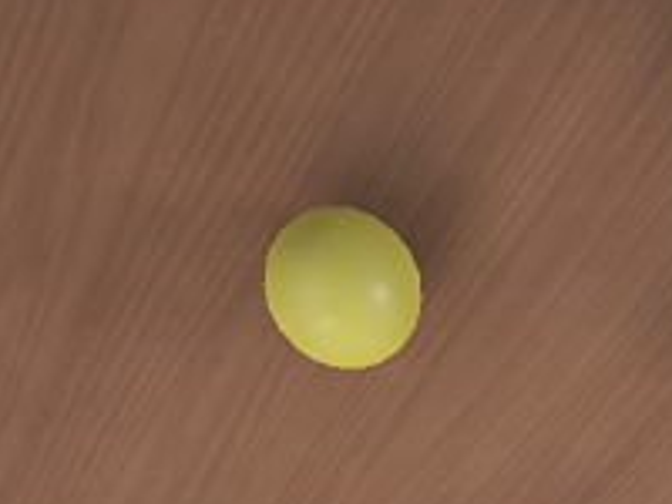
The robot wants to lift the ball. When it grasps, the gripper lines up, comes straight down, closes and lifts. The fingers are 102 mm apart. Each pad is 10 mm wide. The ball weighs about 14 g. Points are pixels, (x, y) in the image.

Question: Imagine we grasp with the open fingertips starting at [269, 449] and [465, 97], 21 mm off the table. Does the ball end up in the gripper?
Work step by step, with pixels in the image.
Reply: Way in: clear.
The fingers overlap it by 15 mm from their tips.
Width at the pads: 34 mm
Once gripped, the pads press on it about 10° from head-on.
Weight: about 14 g
Center of mass: [344, 289], 3 mm horizontally from the middle of where it's gripped
The pads can hold that.
Answer: Yes
